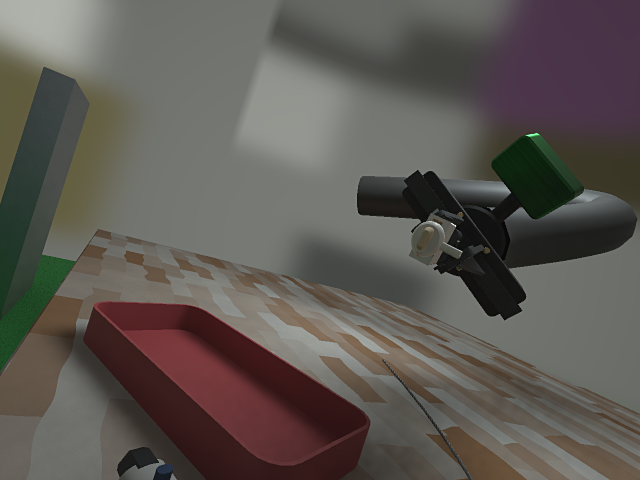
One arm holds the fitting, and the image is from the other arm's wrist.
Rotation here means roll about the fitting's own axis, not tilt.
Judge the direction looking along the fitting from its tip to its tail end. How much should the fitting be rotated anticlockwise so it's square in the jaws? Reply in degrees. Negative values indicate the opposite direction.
-29
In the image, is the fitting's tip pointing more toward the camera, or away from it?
toward
